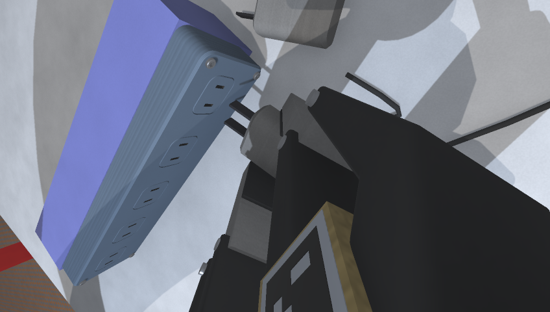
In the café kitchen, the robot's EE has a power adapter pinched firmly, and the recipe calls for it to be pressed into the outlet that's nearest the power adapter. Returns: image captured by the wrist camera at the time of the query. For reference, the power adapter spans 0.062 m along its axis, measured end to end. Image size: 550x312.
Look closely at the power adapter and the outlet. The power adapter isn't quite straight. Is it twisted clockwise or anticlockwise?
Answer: anticlockwise
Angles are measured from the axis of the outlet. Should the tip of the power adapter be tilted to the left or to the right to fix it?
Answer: The tip should be tilted to the right.
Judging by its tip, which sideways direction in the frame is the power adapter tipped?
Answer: Left
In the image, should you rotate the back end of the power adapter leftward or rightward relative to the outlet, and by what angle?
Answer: Leftward, 11.0°
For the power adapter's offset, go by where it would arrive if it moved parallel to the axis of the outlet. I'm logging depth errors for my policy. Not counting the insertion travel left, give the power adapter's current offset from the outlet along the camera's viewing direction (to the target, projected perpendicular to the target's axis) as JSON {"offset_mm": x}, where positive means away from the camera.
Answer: {"offset_mm": 6}
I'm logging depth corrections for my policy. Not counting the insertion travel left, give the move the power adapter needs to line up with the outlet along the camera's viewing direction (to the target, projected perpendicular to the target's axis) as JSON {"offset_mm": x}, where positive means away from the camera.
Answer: {"offset_mm": -6}
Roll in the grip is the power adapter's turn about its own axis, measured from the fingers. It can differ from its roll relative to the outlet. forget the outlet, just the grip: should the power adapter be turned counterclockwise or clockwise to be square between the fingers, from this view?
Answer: clockwise
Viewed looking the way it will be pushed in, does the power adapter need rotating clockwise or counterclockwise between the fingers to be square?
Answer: clockwise
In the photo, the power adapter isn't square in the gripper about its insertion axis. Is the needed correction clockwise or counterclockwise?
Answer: Clockwise
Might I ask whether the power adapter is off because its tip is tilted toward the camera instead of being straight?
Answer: Yes
